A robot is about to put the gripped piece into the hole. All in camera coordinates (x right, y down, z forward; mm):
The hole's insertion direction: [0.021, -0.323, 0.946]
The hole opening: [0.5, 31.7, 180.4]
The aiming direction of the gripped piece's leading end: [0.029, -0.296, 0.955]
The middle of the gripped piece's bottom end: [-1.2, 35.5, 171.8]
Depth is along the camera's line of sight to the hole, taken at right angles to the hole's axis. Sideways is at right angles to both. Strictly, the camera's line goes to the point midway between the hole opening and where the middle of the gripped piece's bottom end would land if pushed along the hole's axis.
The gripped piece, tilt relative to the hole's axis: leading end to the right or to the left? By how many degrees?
Right, 1°
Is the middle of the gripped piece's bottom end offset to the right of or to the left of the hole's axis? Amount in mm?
Left, 1.4 mm
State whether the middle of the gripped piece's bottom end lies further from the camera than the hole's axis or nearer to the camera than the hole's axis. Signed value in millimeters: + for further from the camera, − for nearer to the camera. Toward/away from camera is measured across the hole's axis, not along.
0.9
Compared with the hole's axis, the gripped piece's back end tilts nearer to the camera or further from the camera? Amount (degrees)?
Nearer, 2°
